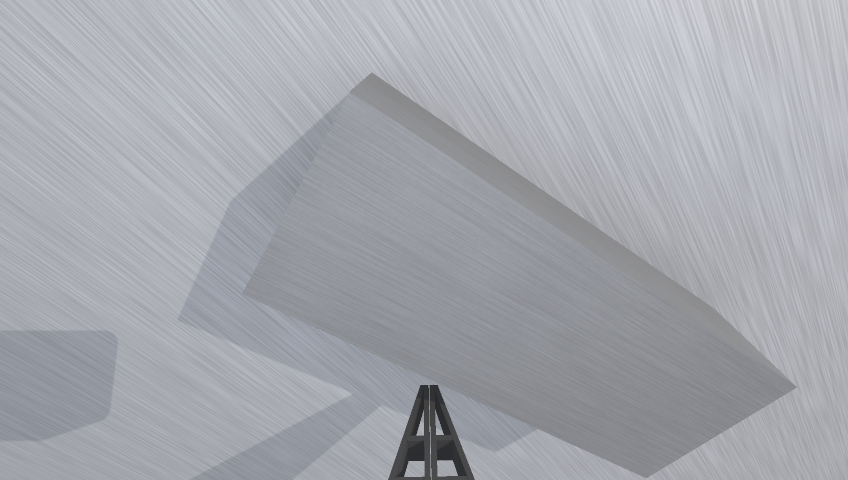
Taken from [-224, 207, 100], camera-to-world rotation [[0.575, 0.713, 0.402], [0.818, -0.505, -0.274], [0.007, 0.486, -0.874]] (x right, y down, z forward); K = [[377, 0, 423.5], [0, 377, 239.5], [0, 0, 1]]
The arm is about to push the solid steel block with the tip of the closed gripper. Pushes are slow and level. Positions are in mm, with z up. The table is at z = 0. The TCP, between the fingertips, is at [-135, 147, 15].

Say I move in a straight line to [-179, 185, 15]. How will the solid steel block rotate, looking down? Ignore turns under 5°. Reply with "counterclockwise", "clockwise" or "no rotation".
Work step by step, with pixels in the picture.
The push goes from [429, 394] to [451, 245].
In the picture, it goes mostly up.
The center of mass is at [527, 302].
The push's line passes left of the center of mass.
Pushing up, left of the center of mass, turns it clockwise.
Answer: clockwise
